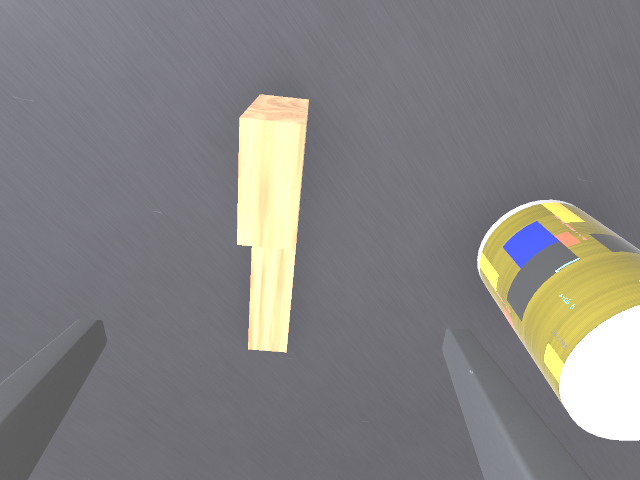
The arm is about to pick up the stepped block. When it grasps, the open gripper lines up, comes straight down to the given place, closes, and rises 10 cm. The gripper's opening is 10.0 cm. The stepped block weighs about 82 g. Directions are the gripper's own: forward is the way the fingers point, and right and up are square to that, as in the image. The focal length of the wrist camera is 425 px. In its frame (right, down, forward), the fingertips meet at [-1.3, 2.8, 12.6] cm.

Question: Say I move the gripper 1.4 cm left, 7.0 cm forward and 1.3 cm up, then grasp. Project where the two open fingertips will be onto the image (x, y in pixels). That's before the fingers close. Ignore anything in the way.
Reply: [138, 201] and [372, 207]

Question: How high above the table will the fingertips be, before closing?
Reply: 7.1 cm

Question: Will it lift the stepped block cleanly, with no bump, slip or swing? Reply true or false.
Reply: false
